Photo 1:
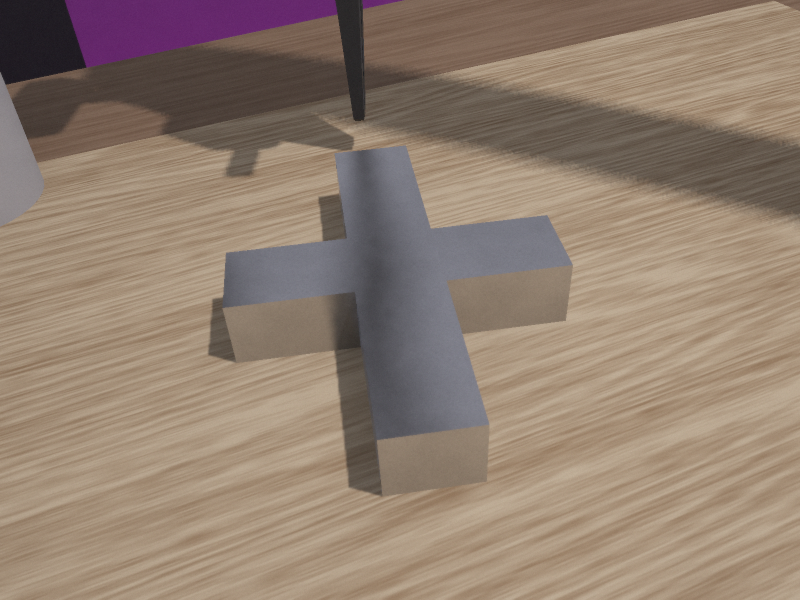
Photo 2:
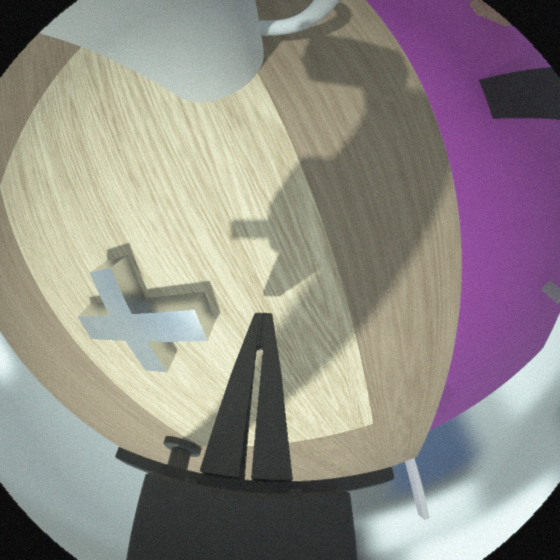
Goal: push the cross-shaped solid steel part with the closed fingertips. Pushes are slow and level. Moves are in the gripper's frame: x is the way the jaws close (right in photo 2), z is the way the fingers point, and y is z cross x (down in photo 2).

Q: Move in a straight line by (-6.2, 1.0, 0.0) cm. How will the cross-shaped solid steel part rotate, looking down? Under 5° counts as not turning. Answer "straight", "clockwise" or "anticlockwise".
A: straight

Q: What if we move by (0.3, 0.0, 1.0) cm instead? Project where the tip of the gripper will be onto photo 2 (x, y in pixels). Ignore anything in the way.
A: (268, 306)
